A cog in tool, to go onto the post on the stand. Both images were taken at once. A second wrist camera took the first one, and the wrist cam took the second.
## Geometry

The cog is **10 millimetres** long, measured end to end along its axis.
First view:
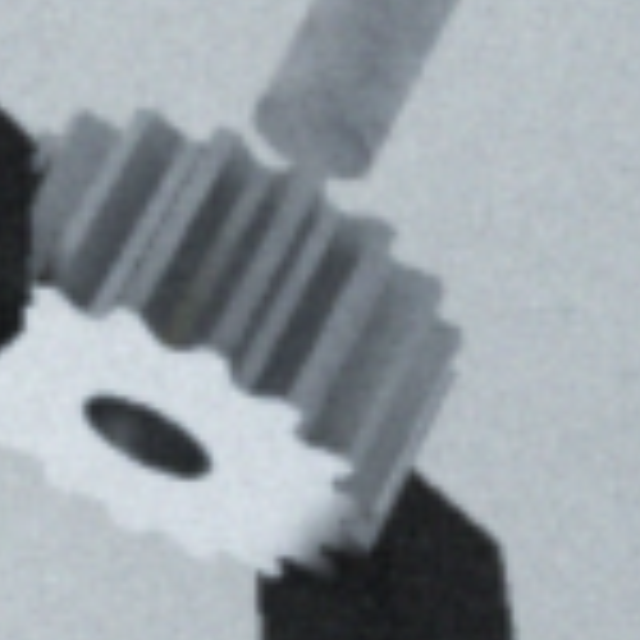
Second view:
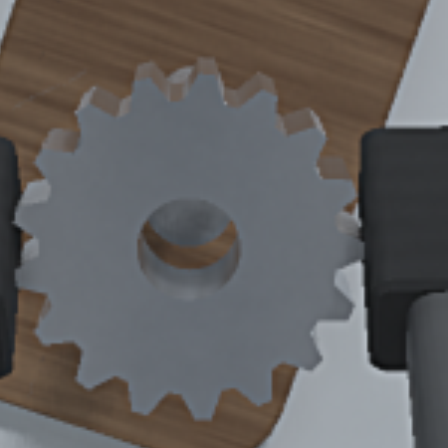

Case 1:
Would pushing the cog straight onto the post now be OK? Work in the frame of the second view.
Yes. It's lined up and straight, so push it straight on.
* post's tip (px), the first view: [311, 138]
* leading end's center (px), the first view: [241, 264]
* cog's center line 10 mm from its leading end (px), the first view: [151, 430]
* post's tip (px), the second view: [189, 203]
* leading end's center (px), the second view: [189, 221]
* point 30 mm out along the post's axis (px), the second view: [186, 283]
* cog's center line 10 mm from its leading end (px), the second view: [188, 247]
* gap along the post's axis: 8 mm
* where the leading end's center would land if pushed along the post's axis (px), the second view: [190, 203]
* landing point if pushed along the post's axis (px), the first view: [310, 137]

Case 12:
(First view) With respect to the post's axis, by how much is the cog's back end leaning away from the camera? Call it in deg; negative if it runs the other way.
0
